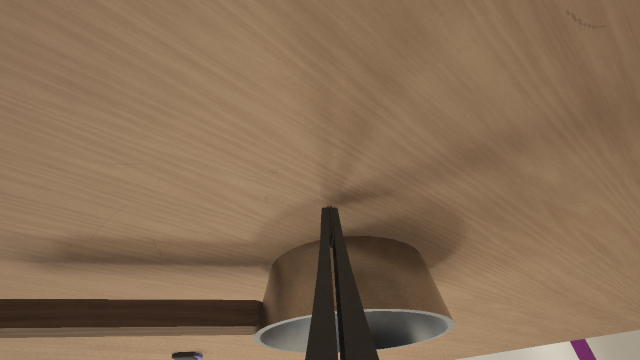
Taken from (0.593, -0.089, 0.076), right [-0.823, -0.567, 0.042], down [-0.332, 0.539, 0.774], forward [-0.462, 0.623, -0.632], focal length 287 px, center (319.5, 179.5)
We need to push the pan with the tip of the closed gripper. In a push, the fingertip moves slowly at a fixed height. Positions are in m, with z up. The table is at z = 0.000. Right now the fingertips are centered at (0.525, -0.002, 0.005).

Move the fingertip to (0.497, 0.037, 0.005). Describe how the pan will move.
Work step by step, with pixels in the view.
The push goes from (328, 212) to (327, 257).
In the view, it goes mostly down.
The center of mass is at (327, 294). Projected to the push's height, it's at (326, 279).
The push's line passes through the center of mass.
Pushing down, through the center of mass, slides it with almost no turn.
Answer: It slides along with almost no turn.

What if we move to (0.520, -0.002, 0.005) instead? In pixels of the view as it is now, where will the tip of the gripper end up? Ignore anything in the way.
(336, 215)
